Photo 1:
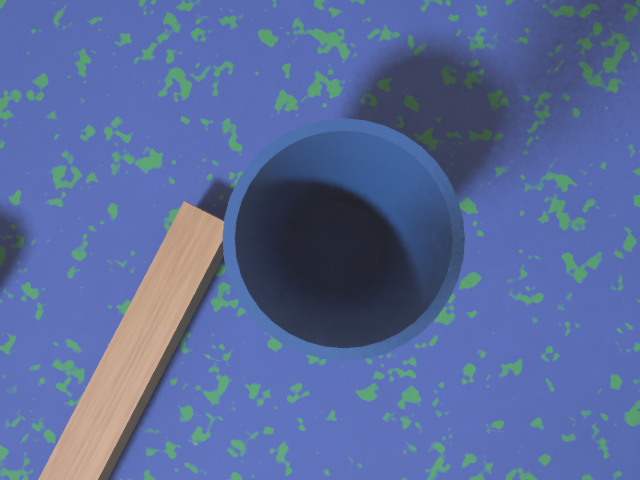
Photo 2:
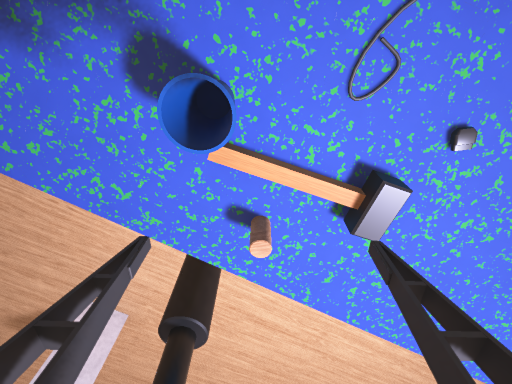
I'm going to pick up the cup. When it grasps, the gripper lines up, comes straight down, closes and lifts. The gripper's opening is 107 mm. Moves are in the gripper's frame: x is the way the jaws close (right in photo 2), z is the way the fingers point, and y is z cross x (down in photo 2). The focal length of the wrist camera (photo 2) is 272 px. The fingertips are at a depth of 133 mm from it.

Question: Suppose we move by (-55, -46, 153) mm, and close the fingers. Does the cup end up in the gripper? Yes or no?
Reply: Yes

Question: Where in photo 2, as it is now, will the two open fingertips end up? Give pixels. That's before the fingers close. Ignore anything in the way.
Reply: (144, 99) and (260, 101)

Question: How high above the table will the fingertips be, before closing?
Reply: 74 mm

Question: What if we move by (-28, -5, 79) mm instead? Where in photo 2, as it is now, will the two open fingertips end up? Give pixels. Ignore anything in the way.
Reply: (150, 171) and (294, 173)

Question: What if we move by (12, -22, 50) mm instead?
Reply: (193, 163) and (367, 166)

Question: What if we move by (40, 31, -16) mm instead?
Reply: (229, 315) and (450, 321)

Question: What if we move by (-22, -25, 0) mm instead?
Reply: (93, 196) and (329, 200)

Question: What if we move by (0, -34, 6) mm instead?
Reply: (143, 173) and (379, 177)

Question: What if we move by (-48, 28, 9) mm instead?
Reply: (82, 270) and (268, 274)

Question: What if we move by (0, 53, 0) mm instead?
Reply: (165, 315) and (351, 320)

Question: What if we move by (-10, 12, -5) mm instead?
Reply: (132, 266) and (347, 271)
